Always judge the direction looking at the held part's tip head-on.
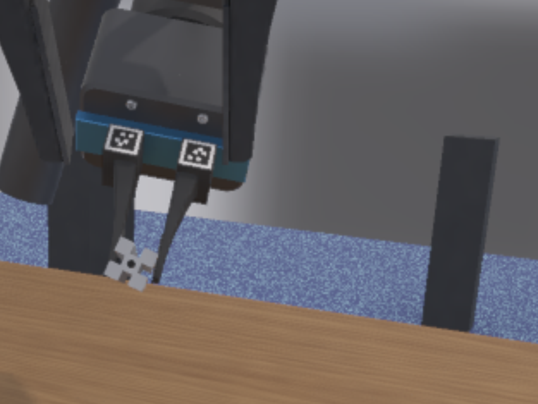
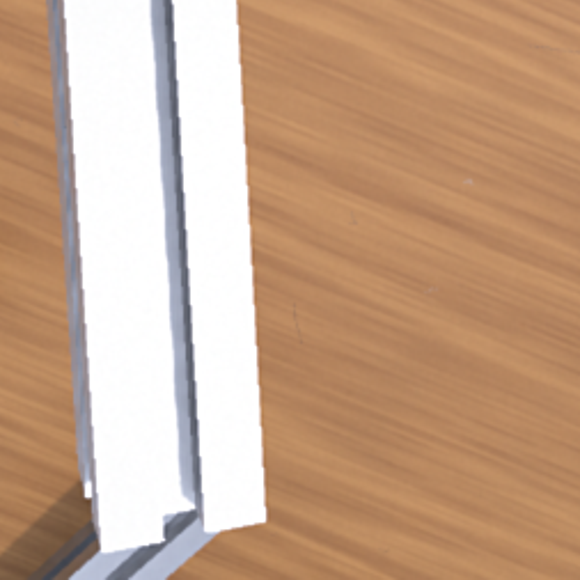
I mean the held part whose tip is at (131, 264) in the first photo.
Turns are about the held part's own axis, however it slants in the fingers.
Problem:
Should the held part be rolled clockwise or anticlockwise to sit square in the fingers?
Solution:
Anticlockwise

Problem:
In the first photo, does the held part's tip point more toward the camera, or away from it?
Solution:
Toward

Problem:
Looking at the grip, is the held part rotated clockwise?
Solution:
Yes
